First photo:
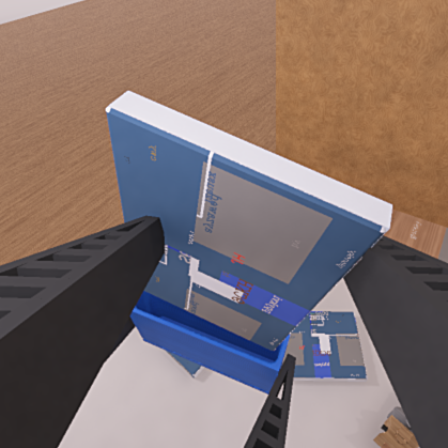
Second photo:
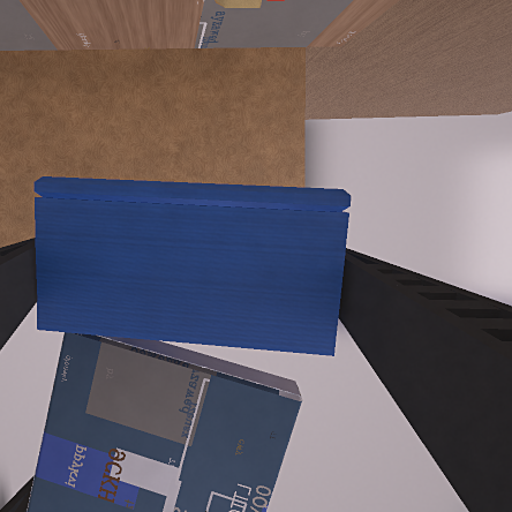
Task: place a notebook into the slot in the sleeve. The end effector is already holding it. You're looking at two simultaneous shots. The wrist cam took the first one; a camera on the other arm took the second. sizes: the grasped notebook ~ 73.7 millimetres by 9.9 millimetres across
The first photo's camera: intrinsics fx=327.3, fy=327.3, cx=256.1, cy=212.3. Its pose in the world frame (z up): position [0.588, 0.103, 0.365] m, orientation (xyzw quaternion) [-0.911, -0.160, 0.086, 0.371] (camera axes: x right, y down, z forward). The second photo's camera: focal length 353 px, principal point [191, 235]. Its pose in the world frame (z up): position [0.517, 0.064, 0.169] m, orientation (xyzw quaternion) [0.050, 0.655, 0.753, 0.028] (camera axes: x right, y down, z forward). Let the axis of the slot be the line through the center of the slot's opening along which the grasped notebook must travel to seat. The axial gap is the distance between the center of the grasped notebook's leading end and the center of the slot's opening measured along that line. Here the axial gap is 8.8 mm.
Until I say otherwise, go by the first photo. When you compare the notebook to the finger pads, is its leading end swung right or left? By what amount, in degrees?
Left, 11°
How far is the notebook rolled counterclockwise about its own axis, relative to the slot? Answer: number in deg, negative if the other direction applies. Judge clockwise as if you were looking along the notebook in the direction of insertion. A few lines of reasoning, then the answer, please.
Across its leading end, its midline runs from [140, 278] to [275, 342]
Matched to the slot, that would run from [140, 277] to [275, 342]
So it's rolled about 1° counterclockwise
Answer: 1
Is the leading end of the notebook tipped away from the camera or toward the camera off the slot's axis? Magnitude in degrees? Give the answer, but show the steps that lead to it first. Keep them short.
Leading end at [207, 309]
50 mm back along its center line: [220, 259]
If it were straight, that would be at [197, 247]
The difference has a component of 14.4 px toward the camera
At about 2.19 px/mm, that's 14.4 / 2.19 = 6.6 mm
Its back end leans asin(6.6 / 50) = 8° that way, so its leading end points away from the camera
Answer: Away, 8°
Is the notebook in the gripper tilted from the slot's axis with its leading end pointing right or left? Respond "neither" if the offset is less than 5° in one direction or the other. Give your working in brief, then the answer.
Leading end at [207, 309]
50 mm back along its center line: [220, 259]
If it were straight, that would be at [197, 247]
The difference has a component of 21.0 px right
At about 2.74 px/mm, that's 21.0 / 2.74 = 7.7 mm
Its back end leans asin(7.7 / 50) = 9° that way, so its leading end points left
Answer: Left
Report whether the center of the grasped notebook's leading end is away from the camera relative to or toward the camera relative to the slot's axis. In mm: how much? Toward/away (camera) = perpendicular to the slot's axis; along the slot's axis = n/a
Away, 1.4 mm
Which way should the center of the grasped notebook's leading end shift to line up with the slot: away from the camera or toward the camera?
Toward
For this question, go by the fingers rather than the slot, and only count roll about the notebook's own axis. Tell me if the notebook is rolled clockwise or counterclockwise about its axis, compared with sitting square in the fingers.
Clockwise
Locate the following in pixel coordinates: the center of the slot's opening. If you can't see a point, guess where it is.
[206, 321]
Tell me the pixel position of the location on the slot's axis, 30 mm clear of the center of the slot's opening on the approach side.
[201, 290]
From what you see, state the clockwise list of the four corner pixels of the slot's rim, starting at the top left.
[147, 284], [284, 336], [275, 364], [132, 306]
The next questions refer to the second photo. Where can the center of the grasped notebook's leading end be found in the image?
[183, 354]
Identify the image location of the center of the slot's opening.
[183, 329]
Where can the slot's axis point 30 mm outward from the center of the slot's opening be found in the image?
[179, 420]
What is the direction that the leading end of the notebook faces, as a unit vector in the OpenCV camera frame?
[0.24, -0.96, -0.14]
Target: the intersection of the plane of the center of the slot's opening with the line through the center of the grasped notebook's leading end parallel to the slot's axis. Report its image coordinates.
[184, 326]
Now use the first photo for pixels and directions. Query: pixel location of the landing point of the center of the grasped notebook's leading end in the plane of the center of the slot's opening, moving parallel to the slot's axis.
[208, 318]
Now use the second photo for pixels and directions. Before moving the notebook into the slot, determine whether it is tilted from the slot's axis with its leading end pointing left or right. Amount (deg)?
Right, 12°
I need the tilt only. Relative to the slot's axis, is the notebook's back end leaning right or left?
Left
